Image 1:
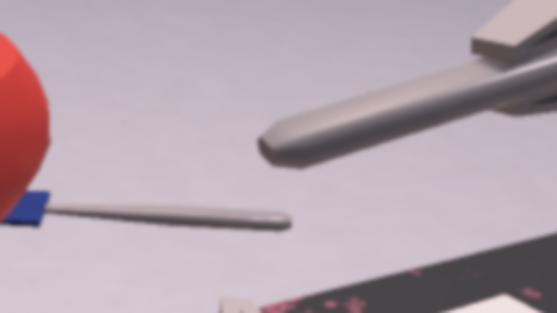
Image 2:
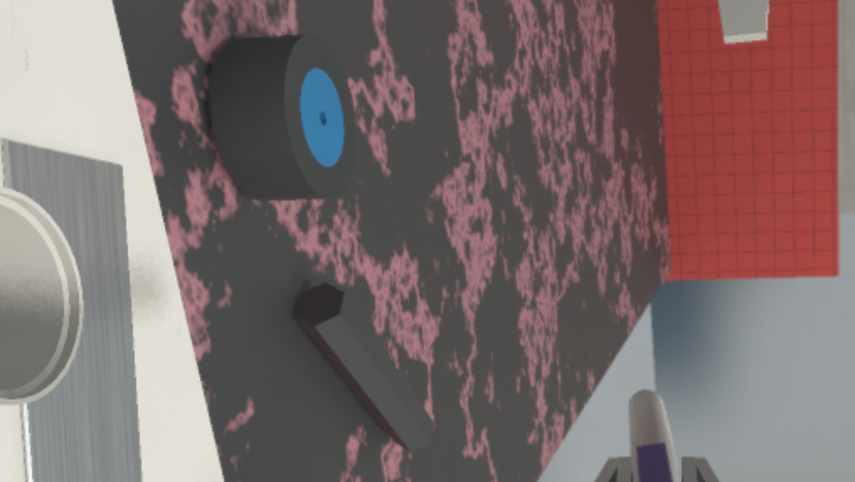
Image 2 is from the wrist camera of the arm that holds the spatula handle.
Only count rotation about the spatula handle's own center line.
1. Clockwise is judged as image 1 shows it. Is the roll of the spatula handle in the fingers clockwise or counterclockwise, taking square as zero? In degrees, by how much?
clockwise, 8°
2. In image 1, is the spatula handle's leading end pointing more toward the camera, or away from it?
toward
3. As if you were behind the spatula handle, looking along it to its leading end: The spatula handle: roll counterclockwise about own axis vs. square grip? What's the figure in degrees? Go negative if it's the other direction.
8
